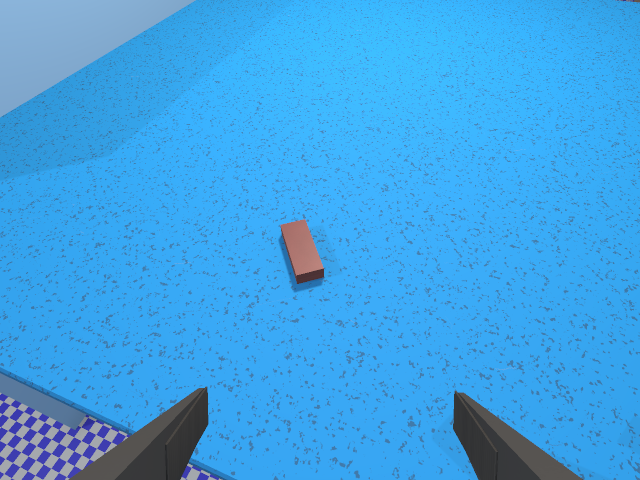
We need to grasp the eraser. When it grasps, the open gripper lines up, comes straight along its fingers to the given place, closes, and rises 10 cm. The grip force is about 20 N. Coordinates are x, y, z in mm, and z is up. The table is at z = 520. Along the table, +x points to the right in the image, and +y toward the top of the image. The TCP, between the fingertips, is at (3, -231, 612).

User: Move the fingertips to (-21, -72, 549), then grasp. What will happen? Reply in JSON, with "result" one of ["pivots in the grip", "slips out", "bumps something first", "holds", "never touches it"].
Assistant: {"result": "never touches it"}

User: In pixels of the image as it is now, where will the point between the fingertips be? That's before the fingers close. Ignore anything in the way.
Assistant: (296, 226)

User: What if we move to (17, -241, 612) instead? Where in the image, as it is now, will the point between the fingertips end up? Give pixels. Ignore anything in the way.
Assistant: (365, 432)

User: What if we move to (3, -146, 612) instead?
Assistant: (327, 246)

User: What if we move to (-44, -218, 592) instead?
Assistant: (229, 392)
